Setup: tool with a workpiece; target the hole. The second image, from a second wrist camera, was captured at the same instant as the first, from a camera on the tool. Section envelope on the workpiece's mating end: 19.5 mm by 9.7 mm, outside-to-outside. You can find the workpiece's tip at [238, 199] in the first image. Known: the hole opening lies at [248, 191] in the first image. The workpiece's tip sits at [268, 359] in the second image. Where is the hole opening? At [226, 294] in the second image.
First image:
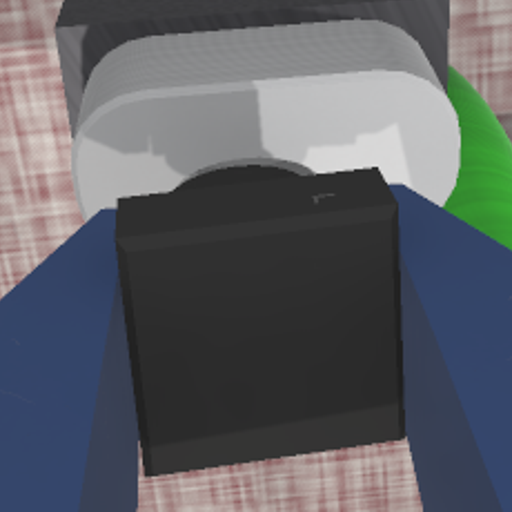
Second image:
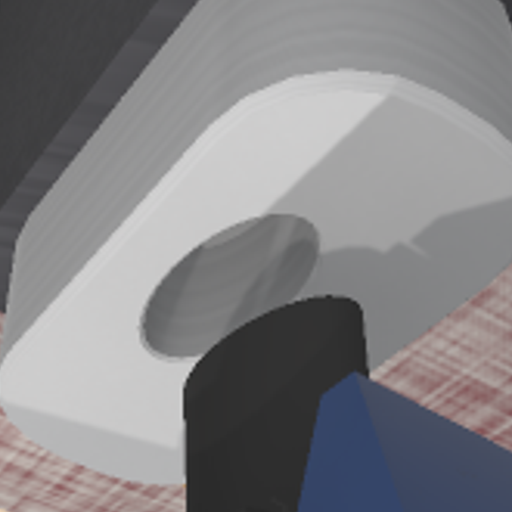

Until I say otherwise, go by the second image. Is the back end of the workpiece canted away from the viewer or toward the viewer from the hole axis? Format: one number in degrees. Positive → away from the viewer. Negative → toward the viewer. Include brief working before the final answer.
If it were straight, the workpiece would be seen about 51° from end-on
It's seen about 59° from end-on
Its back end leans 59 - 51 = 8° away from the viewer, so its leading end points toward the viewer
Answer: 8
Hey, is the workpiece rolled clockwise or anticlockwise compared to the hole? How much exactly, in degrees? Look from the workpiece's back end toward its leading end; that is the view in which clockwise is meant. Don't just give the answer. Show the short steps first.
Across its leading end, its midline runs from [219, 342] to [315, 375]
Matched to the hole, that would run from [218, 342] to [315, 375]
So it's rolled about 0°
Answer: 0 deg
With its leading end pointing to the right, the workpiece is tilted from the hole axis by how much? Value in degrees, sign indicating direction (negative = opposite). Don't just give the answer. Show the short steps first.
Leading end at [268, 359]
10 mm back along its center line: [275, 472]
If it were straight, that would be at [267, 464]
The difference has a component of 8.9 px to the right
At about 13.35 px/mm, that's 8.9 / 13.35 = 0.7 mm
Its back end leans asin(0.7 / 10) = 4° that way, so its leading end points to the left
Answer: -4
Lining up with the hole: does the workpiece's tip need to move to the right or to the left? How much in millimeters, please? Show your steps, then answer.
Leading end at [268, 359], hole at [226, 294]
Gap along the axis ≈ 6.1 mm
Pushed straight in, it lands at [269, 299]
Its miss has a component of 42.4 px to the right
Scale that way ≈ 12.33 px/mm
Offset = 42.4 / 12.33 = 3.4 mm
Answer: Left, 3.4 mm
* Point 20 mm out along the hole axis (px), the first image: [258, 290]
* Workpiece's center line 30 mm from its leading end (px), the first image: [268, 345]
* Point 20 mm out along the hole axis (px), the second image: [219, 502]
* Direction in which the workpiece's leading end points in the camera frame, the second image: [-0.01, -0.91, 0.41]
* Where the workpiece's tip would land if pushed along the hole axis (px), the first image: [235, 173]
